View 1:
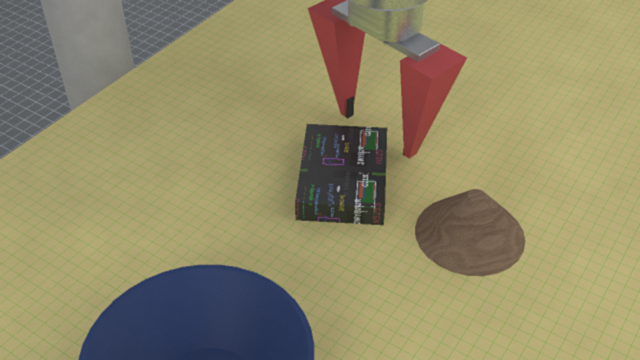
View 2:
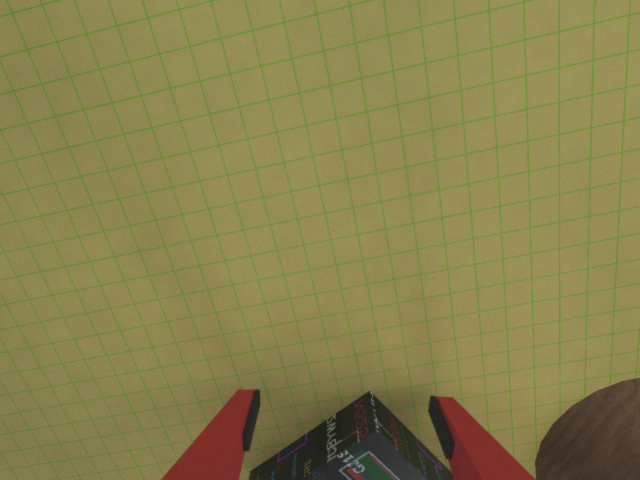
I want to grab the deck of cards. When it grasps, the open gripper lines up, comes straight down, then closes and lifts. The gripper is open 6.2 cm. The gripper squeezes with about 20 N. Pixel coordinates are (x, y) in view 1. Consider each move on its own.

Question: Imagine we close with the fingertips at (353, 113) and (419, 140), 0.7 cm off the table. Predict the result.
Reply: The fingers miss it, and close on air.

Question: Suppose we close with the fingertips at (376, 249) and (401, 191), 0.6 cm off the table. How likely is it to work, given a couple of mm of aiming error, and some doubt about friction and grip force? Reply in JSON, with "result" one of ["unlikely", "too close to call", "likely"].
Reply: {"result": "unlikely"}
